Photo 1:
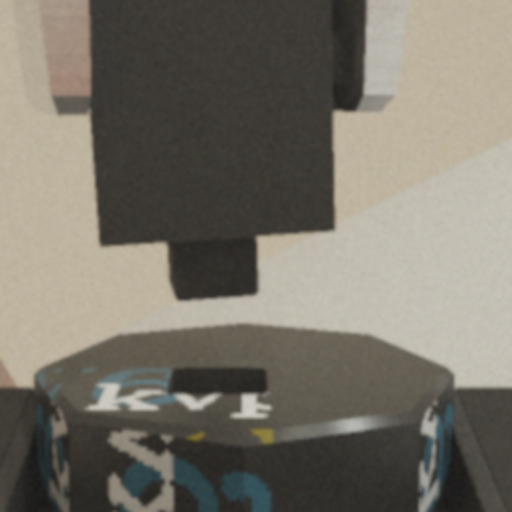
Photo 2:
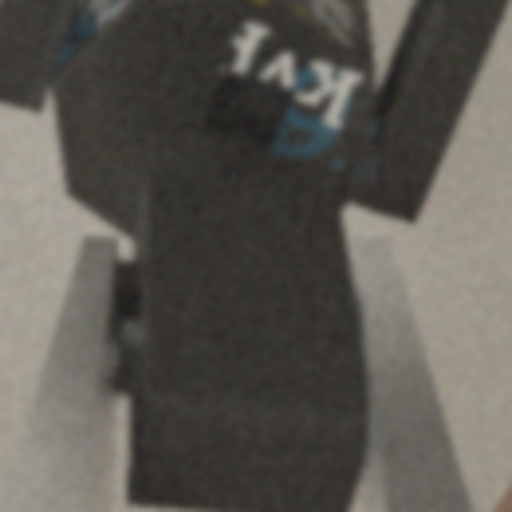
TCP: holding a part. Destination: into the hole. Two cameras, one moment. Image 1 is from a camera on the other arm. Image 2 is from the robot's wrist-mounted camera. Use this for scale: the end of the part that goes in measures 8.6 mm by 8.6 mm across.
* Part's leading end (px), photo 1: (212, 289)
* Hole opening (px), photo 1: (218, 380)
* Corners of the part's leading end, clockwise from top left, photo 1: (170, 283), (245, 277), (258, 295), (177, 301)
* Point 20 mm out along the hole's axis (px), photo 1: (217, 172)
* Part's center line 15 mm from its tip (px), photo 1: (206, 145)
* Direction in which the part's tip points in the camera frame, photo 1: [0.04, 0.97, 0.23]
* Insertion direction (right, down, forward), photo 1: [0.00, 0.99, 0.17]
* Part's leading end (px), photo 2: (229, 204)
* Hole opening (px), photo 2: (249, 110)
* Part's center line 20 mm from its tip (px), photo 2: (237, 300)
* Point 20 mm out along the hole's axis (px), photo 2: (249, 204)
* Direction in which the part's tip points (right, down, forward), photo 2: [-0.05, -0.59, 0.80]
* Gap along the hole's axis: 7.2 mm
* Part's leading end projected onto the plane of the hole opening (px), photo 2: (230, 171)
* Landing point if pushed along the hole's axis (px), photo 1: (213, 356)
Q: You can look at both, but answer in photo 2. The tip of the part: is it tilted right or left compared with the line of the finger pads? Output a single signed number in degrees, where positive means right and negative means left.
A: -3
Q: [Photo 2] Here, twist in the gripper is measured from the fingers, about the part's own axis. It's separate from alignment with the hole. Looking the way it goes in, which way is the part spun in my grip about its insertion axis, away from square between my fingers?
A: Clockwise
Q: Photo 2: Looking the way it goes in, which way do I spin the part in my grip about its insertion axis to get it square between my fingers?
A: Counterclockwise
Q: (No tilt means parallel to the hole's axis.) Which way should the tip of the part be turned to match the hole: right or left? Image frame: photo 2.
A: Right
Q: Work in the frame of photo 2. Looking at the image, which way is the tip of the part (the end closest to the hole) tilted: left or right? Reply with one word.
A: left
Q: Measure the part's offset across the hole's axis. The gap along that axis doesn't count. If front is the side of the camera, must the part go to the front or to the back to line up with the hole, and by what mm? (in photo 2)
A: To the front, 9.1 mm.
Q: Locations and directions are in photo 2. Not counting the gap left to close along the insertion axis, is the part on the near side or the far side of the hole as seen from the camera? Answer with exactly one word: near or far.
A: far
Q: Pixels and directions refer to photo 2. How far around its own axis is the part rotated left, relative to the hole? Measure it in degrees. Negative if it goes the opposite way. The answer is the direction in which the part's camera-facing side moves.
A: 9
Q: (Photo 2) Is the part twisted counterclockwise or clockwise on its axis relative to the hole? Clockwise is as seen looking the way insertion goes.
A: Counterclockwise
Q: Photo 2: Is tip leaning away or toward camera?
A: away
